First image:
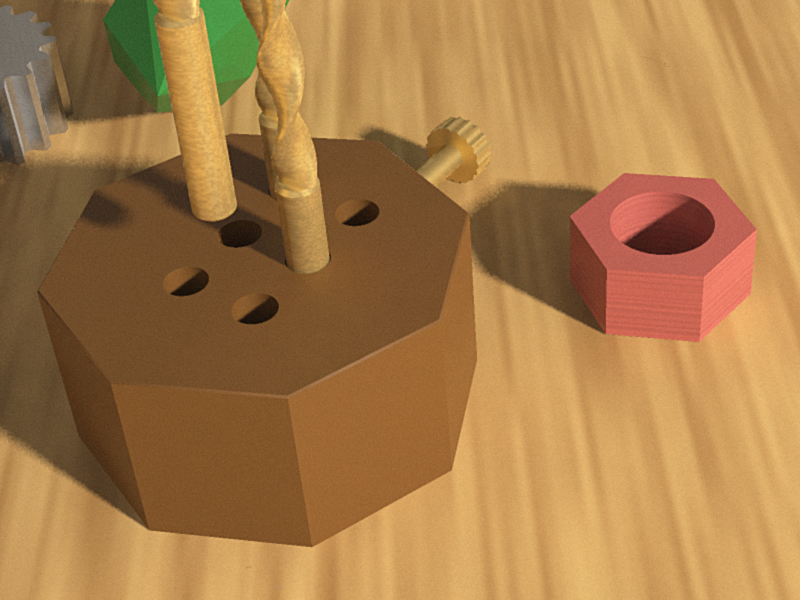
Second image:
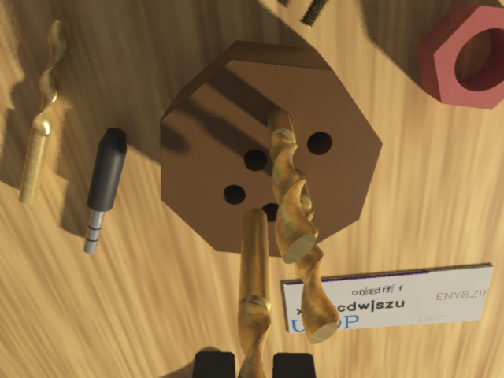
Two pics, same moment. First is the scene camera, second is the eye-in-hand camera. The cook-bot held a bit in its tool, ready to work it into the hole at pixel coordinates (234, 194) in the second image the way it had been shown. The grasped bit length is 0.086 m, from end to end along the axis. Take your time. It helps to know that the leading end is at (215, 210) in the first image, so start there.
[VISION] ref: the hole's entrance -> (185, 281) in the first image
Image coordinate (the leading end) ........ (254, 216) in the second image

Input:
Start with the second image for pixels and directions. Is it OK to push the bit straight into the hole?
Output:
Not yet. Move the bit 7.4 mm left and 1.2 mm to the far side. Then push it straight in.
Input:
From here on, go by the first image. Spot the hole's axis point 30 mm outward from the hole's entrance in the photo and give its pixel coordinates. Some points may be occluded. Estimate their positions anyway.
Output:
(156, 141)
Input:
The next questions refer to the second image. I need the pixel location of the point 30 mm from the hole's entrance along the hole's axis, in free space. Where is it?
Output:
(228, 247)
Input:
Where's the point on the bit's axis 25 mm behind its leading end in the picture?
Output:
(254, 269)
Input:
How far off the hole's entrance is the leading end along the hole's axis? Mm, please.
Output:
15.1 mm
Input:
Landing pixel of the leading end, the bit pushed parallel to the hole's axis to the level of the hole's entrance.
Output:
(254, 193)
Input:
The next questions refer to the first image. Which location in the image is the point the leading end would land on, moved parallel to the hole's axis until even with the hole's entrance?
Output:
(227, 278)
